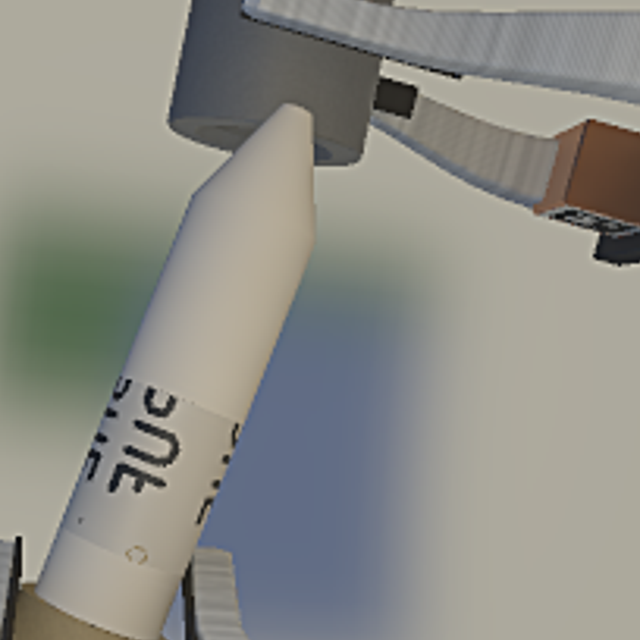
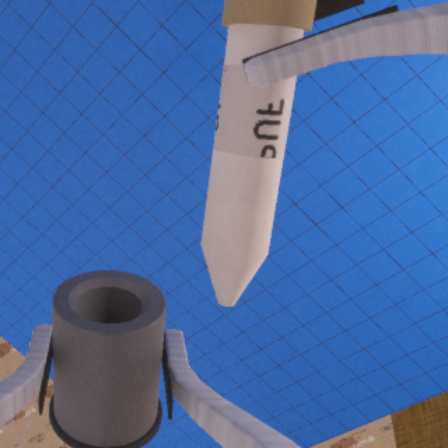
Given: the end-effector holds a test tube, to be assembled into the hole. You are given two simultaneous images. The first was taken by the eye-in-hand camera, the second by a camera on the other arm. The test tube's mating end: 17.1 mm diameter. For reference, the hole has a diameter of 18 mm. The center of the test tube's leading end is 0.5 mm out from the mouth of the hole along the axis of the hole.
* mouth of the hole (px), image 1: (263, 143)
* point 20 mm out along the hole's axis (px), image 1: (237, 269)
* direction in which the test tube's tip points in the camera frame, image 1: [0.37, -0.93, 0.04]
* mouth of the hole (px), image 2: (109, 298)
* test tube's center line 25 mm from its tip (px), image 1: (225, 288)
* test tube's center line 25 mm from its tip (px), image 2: (239, 212)
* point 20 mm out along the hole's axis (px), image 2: (111, 232)
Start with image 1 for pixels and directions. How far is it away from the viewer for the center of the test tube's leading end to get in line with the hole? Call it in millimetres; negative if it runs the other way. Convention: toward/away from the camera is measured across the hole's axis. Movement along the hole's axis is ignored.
30.8
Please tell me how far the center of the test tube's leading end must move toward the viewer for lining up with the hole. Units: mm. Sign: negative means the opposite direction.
-30.8
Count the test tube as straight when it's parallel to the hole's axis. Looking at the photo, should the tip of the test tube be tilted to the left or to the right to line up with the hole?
To the left.
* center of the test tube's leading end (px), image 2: (226, 303)
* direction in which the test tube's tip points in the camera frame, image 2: [-0.08, 0.96, 0.25]
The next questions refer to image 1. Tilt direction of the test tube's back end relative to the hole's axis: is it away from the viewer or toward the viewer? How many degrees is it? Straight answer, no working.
4 deg toward
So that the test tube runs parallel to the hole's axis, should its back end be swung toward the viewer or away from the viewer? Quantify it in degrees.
4 deg away
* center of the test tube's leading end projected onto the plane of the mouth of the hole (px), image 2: (225, 305)
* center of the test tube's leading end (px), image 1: (296, 110)
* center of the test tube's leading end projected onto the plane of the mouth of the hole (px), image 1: (297, 106)
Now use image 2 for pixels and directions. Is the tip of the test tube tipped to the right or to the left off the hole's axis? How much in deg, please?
1 deg left
